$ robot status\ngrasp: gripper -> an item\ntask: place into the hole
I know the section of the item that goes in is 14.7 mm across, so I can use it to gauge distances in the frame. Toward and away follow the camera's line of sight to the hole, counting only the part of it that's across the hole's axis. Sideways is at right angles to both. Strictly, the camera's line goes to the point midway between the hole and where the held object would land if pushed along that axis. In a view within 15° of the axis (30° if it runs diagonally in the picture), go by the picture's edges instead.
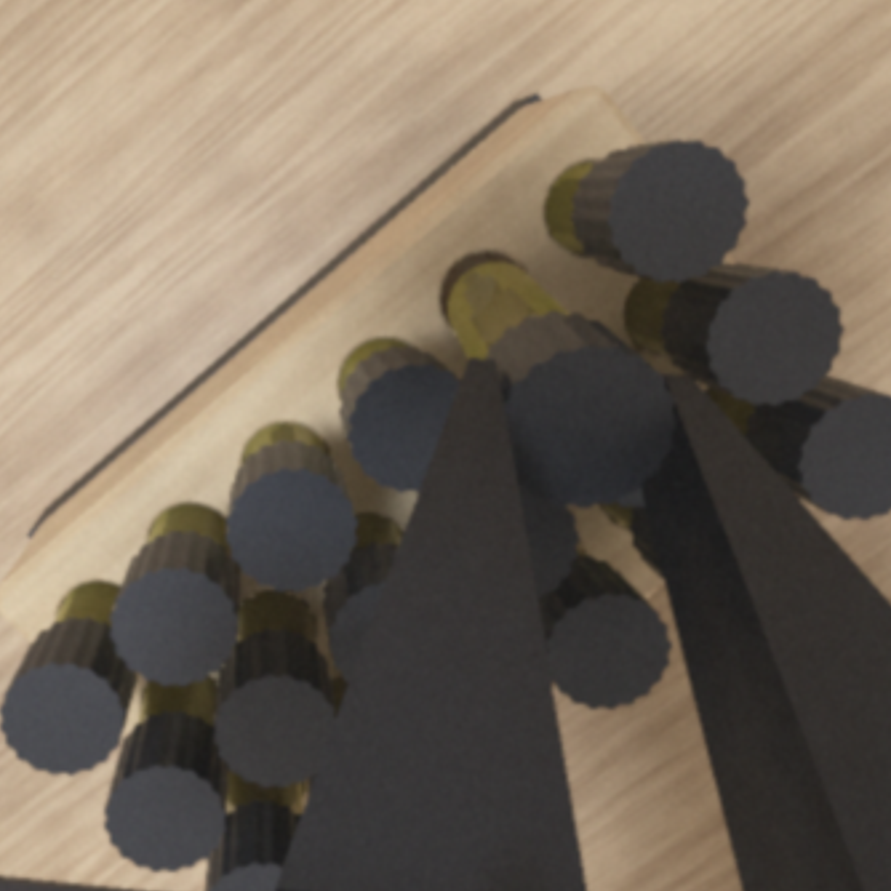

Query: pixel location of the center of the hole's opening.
(486, 297)

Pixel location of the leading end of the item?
(492, 305)

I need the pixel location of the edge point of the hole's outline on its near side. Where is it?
(446, 278)

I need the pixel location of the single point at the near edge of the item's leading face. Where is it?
(456, 288)

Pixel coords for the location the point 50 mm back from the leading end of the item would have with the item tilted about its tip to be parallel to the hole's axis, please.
(608, 360)

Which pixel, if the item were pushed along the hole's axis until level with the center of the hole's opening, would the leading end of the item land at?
(486, 302)

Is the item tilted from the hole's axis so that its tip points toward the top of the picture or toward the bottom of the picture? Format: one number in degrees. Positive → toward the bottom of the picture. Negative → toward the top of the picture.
-8

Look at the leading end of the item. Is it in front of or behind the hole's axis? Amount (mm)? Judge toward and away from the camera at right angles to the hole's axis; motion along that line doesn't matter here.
0 mm

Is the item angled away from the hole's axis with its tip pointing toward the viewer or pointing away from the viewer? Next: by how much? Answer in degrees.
away, 1°
